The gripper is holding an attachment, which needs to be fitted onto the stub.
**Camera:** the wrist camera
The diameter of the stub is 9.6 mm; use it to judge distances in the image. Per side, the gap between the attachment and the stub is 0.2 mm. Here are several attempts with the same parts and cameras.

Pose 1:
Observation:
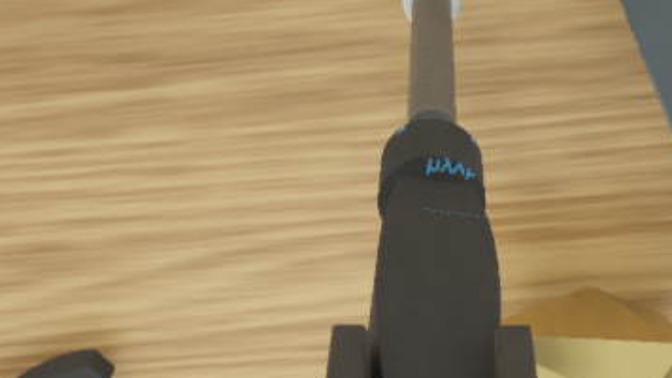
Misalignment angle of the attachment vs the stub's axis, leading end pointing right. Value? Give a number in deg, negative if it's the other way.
0
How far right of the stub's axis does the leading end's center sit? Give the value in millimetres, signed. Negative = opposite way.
0.0
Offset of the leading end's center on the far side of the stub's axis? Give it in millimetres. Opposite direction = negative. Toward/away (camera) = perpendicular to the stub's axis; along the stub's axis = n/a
0.0
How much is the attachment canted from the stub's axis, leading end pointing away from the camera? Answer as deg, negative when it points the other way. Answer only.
0
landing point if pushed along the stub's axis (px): [431, 133]
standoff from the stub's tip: 11.1 mm

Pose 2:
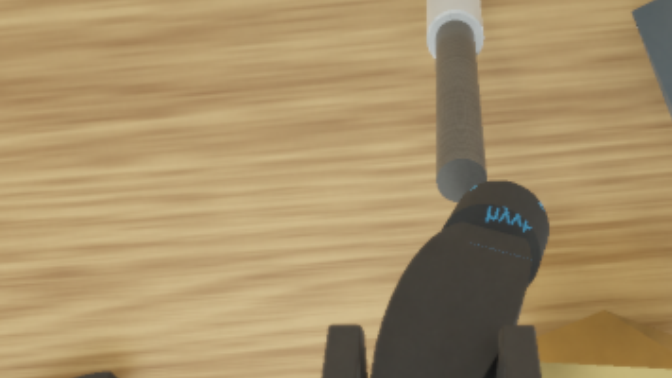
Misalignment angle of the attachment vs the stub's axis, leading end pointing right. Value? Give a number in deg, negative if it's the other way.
12
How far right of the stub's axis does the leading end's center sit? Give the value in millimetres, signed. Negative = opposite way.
6.6
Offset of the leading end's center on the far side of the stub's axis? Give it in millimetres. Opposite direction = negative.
5.2
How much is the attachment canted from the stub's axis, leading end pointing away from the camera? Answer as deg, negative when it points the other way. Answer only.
14
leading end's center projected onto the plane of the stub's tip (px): [498, 201]
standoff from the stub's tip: 8.4 mm

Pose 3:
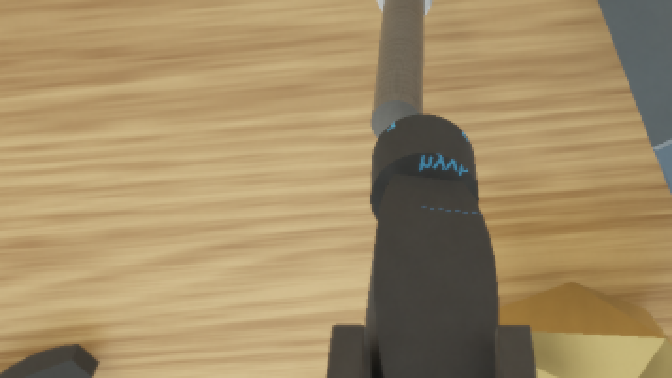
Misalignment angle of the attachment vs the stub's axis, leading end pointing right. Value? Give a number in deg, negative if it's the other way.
-2
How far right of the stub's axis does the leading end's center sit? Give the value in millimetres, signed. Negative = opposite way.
5.1
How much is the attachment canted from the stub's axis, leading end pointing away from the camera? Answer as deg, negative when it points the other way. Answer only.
-1
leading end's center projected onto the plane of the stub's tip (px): [423, 124]
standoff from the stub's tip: 13.0 mm

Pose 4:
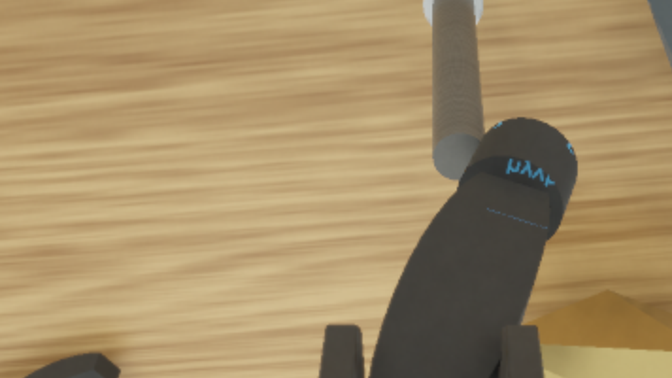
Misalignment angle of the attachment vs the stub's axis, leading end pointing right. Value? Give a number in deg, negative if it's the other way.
18
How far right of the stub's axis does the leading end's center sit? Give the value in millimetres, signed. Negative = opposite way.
11.6
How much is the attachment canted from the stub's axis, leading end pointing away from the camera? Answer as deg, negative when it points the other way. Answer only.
2
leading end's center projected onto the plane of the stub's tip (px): [525, 155]
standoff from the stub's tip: 2.9 mm

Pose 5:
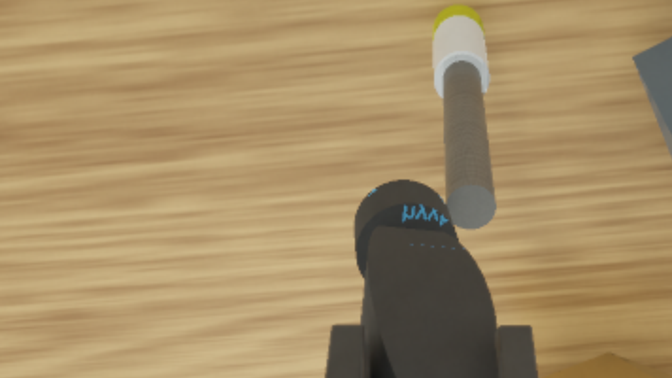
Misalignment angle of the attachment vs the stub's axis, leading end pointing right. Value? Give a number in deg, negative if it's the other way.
-6
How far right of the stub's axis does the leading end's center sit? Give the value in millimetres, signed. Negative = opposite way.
-12.9
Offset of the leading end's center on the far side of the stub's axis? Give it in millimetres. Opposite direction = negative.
0.8
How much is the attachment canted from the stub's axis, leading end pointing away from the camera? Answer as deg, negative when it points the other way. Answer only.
9
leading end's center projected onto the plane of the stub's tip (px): [403, 211]
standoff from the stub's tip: 5.4 mm

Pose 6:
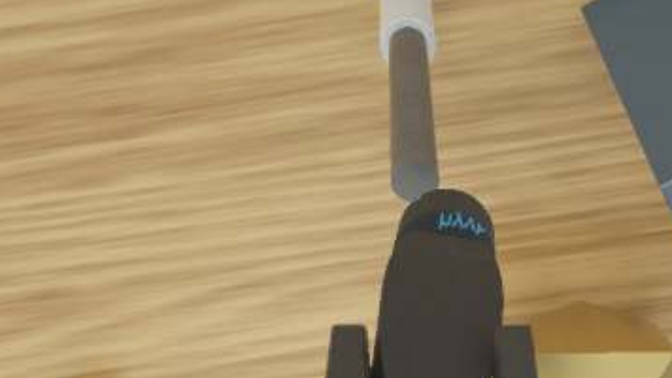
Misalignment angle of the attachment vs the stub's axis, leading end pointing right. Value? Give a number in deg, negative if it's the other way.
4
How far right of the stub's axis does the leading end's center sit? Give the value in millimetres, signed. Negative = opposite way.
5.2
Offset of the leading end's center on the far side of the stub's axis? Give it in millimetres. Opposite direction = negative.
3.4
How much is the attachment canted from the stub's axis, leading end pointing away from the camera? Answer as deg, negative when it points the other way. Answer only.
15
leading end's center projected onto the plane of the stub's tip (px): [442, 194]
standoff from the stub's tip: 14.1 mm

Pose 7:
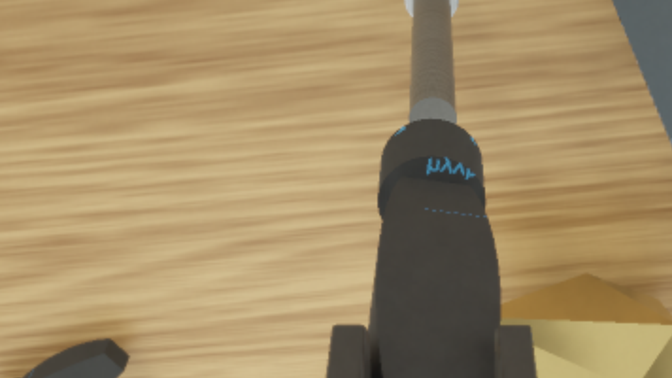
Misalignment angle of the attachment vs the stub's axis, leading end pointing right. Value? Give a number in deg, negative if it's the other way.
0
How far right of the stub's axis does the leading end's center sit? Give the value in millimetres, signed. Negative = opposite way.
-0.3
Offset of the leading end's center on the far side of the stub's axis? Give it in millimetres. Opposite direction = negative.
-3.9
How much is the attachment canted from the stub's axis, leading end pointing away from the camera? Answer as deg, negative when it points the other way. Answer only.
0
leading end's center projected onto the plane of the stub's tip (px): [431, 101]
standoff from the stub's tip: 23.9 mm

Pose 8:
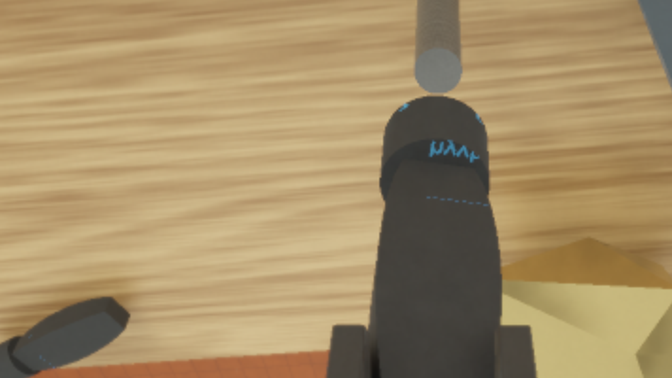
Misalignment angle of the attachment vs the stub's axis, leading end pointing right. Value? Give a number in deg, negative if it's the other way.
1
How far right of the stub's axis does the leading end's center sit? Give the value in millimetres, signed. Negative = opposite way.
-0.4
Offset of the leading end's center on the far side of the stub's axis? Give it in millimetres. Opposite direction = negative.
-1.8
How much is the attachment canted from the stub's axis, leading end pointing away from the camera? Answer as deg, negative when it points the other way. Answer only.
-3
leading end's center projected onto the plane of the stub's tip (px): [436, 62]
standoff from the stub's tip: 29.0 mm
